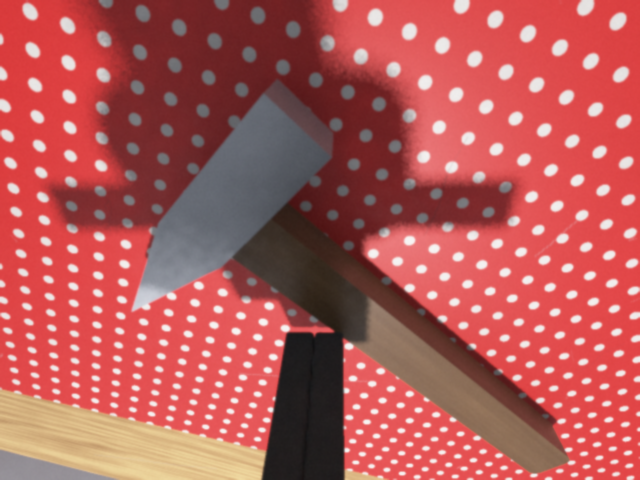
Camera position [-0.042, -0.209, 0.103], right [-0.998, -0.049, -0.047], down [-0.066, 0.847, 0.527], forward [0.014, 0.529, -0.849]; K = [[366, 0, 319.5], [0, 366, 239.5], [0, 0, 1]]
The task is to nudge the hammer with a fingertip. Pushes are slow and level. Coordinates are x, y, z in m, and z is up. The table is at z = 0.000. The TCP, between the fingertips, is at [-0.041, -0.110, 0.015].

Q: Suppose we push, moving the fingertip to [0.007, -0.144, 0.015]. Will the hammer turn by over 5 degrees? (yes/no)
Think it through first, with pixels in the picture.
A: The push goes from [315, 349] to [159, 260].
In the picture, it goes mostly left.
The center of mass is at [259, 224]. Projected to the push's height, it's at [255, 234].
The push's line passes below the center of mass.
Pushing left, below the center of mass, turns it clockwise.
Answer: yes
